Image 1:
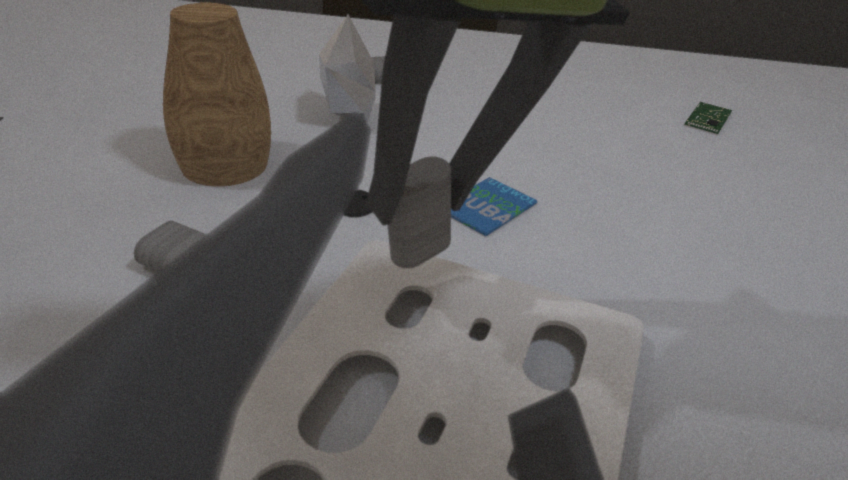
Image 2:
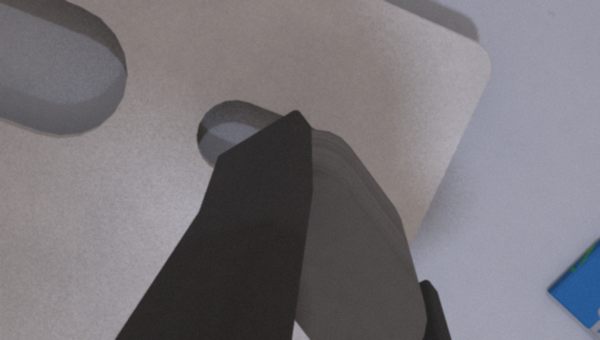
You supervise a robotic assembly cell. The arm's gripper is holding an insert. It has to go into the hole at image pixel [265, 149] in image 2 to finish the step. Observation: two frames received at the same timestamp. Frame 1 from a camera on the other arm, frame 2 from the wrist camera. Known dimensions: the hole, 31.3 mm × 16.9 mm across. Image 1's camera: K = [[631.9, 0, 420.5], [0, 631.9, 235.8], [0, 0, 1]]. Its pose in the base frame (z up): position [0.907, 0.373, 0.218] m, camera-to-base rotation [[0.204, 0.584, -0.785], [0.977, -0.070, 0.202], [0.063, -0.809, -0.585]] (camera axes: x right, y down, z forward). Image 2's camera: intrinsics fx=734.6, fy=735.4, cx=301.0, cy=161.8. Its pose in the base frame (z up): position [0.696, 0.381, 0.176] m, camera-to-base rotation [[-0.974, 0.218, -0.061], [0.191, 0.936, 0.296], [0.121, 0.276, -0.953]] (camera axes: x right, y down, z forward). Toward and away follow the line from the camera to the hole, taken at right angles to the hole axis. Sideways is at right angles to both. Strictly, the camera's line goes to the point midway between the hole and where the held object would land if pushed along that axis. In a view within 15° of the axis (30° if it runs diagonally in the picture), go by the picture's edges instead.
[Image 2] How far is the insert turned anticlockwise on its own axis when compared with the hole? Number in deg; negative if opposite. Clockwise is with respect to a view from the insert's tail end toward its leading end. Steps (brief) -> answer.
Across its leading end, its midline runs from (305, 224) to (372, 177)
Matched to the hole, that would run from (322, 238) to (355, 163)
So it's rolled about 31° clockwise
Answer: -31
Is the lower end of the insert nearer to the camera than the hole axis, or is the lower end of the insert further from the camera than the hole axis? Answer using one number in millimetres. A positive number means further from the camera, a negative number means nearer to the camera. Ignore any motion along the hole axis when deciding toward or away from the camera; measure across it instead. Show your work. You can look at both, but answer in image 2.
Image 2: leading end at (338, 201), hole at (265, 149)
Image 1: leading end at (420, 247), hole at (409, 306)
Let g be the gap along the axis, d the offset away from image 2's camera, and s the offset to the right in image 2
s ≈ 9.9 mm
In image 2 it looks 13.5 mm out along the axis: 0.27 g + 0.96 d - 0.11 s = 13.5
In image 1 it looks 26.9 mm out along the axis: 0.74 g + 0.27 d + 0.61 s = 26.9
Solving: g = 25.2 mm, d = 8.1 mm
Answer: 8.1
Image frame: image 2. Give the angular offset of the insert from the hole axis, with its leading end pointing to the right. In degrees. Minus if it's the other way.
8
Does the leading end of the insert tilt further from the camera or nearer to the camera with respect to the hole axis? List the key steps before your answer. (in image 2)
Leading end at (338, 201)
30 mm back along its center line: (336, 247)
If it were straight, that would be at (371, 264)
The difference has a component of 27.3 px nearer to the camera
At about 5.93 px/mm, that's 27.3 / 5.93 = 4.6 mm
Its tail end leans asin(4.6 / 30) = 9° that way, so its leading end points further from the camera
Answer: Further
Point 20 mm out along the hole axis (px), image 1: (411, 273)
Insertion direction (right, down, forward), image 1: [-0.06, 0.81, 0.59]
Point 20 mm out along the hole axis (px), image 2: (273, 175)
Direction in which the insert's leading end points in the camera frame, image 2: [0.06, -0.19, 0.98]
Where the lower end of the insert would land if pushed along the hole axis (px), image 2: (319, 164)
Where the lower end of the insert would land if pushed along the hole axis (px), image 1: (417, 289)
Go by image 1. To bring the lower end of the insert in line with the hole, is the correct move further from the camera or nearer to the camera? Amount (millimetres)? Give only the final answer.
Nearer, 12.4 mm
